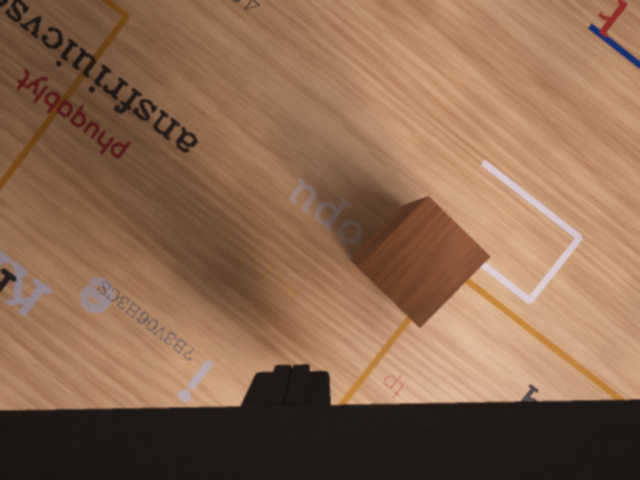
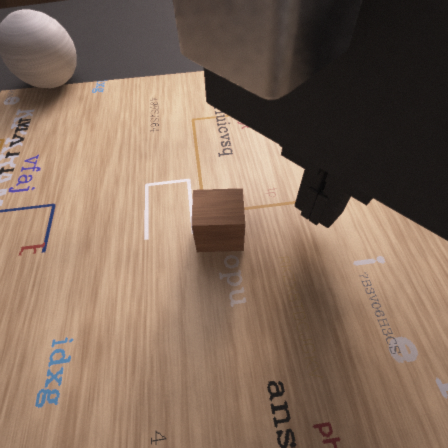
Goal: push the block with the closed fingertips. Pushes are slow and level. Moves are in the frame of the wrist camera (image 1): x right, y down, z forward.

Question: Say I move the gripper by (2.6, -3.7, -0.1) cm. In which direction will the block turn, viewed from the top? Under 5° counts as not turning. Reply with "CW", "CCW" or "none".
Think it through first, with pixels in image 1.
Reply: The push goes from (293, 394) to (378, 275).
In image 1, it goes mostly up.
The center of mass is at (410, 258).
The push's line passes left of the center of mass.
Pushing up, left of the center of mass, turns it clockwise.
Answer: CW
